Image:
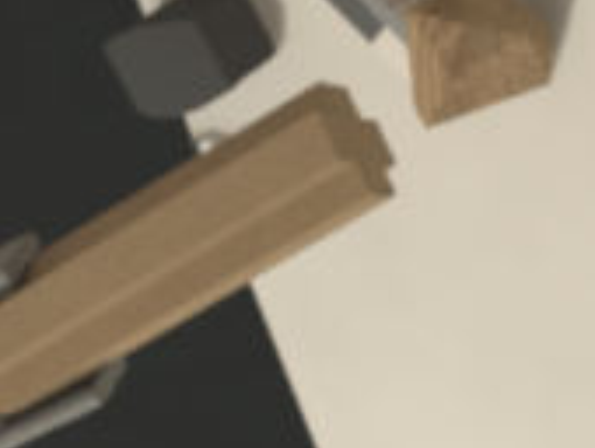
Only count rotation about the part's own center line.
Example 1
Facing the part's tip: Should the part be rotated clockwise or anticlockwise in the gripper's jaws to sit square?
Anticlockwise

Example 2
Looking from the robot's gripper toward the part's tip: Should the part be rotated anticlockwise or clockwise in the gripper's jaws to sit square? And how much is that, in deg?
31° clockwise

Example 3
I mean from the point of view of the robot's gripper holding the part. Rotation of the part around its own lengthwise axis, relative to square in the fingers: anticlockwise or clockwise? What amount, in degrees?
31° anticlockwise
